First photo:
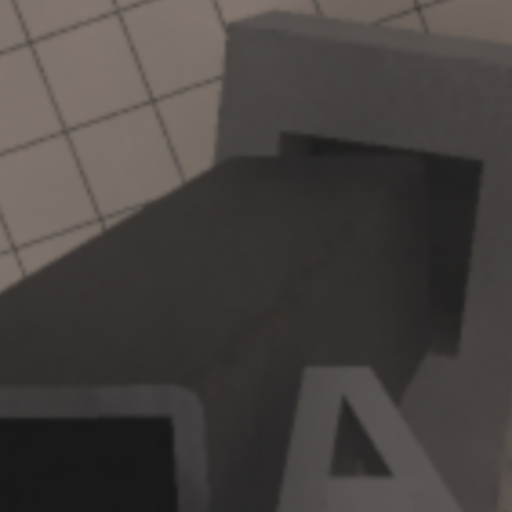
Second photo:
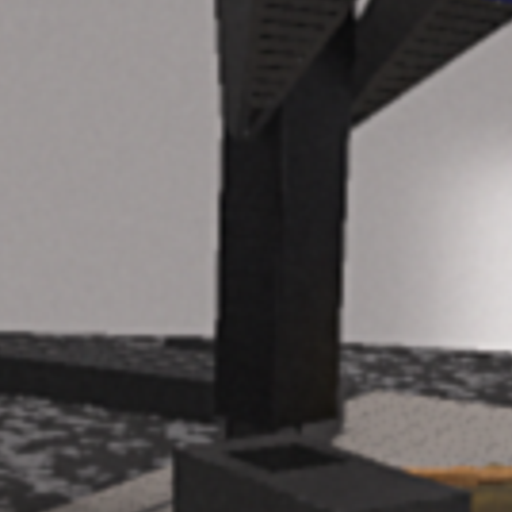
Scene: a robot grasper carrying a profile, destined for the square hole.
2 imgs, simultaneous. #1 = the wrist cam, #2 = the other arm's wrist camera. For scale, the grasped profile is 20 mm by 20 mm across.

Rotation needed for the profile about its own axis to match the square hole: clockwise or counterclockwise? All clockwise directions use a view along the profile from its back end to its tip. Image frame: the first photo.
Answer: clockwise
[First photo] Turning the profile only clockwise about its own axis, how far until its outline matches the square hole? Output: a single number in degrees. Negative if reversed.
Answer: 9
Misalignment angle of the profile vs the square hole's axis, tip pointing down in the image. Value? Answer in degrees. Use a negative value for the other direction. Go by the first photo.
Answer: 0
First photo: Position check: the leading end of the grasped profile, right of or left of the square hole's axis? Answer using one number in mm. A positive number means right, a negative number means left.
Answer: -3
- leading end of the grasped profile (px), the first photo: (325, 257)
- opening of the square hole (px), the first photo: (369, 245)
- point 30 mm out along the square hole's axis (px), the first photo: (315, 307)
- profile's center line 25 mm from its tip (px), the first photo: (272, 312)
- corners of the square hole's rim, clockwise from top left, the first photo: (279, 130), (484, 160), (457, 358), (257, 329)
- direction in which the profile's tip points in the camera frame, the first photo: [0.01, -0.17, 0.99]
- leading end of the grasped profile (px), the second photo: (275, 416)
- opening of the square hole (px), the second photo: (285, 457)
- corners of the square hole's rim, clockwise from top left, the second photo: (219, 452), (297, 442), (352, 461), (272, 473)
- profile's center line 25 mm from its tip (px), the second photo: (279, 299)
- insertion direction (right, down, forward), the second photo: [-0.05, 0.96, 0.29]
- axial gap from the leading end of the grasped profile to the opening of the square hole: 9 mm
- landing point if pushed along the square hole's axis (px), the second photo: (274, 458)
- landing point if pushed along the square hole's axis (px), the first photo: (341, 240)
